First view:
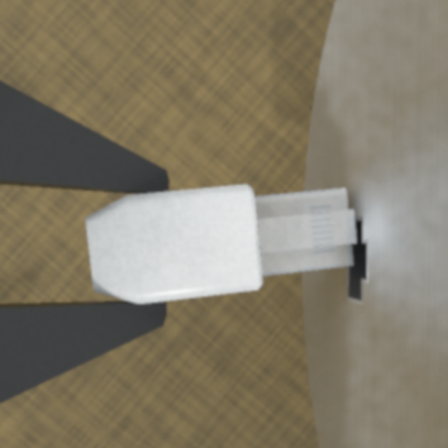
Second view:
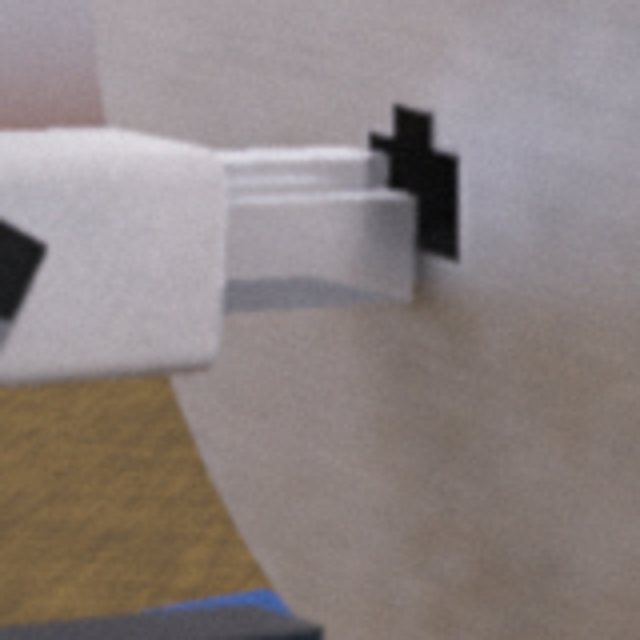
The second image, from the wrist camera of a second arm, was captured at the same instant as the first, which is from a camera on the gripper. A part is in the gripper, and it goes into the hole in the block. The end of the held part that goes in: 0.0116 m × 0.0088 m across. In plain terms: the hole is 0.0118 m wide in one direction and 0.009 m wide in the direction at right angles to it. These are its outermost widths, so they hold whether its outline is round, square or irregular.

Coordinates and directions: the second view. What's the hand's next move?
Swing the part's back end 2.8° toward the bottom of the picture and 6.3° further from the camera, pivoting on its tip. Move the part 2.2 mm toward the top of the picture and 5.5 mm nearer to the camera. Then guide it straight in.
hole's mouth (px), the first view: [355, 259]
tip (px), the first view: [343, 227]
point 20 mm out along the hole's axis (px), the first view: [222, 261]
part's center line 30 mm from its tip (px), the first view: [149, 248]
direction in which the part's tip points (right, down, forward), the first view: [0.98, -0.11, 0.18]
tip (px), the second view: [364, 237]
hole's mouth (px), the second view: [414, 195]
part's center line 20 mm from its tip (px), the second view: [91, 251]
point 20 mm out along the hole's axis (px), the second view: [122, 227]
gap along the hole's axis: 0.9 mm
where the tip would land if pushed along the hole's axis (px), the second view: [377, 235]
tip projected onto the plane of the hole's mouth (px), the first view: [348, 227]
